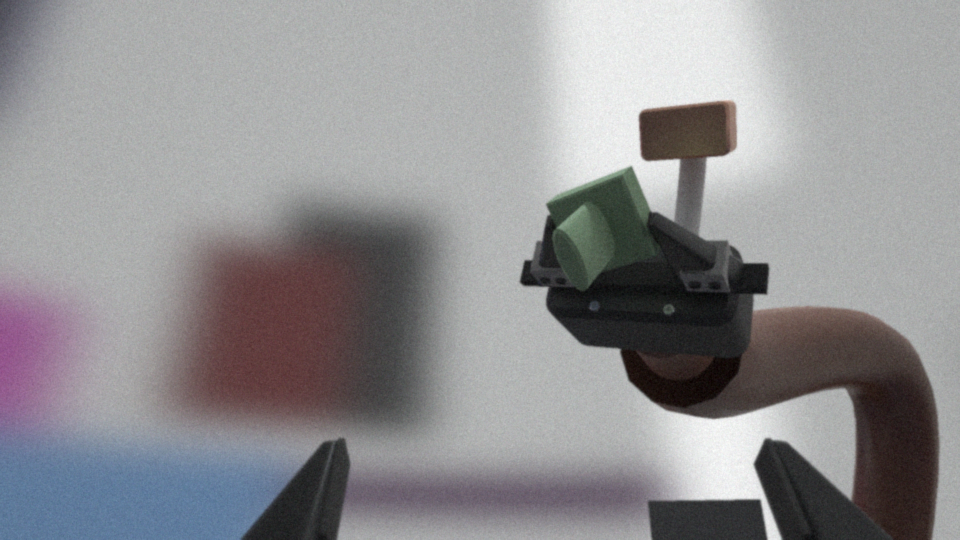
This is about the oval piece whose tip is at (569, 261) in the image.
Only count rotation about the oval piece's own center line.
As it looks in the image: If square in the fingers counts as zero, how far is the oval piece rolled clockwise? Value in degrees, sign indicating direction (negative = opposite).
-17.3
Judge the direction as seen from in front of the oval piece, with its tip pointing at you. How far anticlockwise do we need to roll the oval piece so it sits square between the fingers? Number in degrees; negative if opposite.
-17.3
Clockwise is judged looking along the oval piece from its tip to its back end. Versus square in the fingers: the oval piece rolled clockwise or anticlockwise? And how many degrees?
anticlockwise, 17.3 deg
